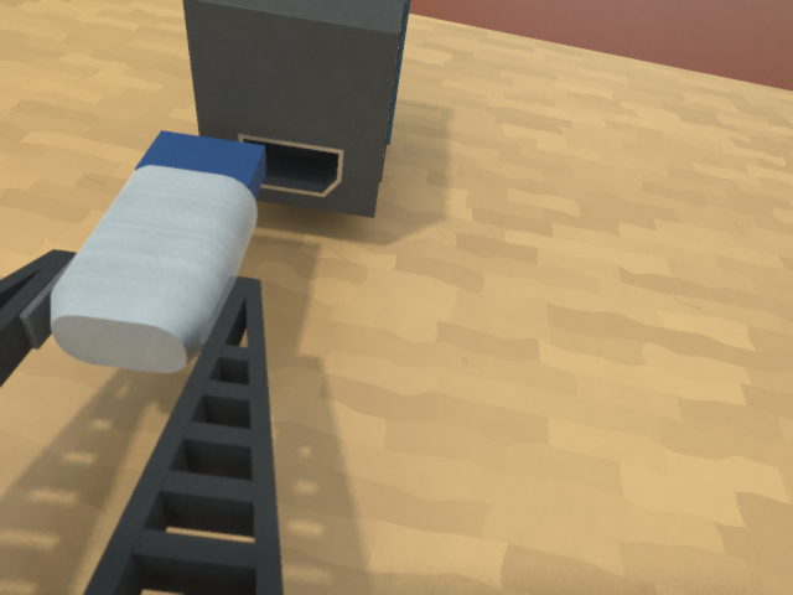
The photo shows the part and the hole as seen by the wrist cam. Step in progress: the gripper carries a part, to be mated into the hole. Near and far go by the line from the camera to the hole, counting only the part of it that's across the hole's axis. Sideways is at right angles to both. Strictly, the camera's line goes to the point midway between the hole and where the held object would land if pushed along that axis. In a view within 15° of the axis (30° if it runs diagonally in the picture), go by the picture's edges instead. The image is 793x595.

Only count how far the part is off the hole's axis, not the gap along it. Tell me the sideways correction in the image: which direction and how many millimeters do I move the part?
Right, 16.8 mm
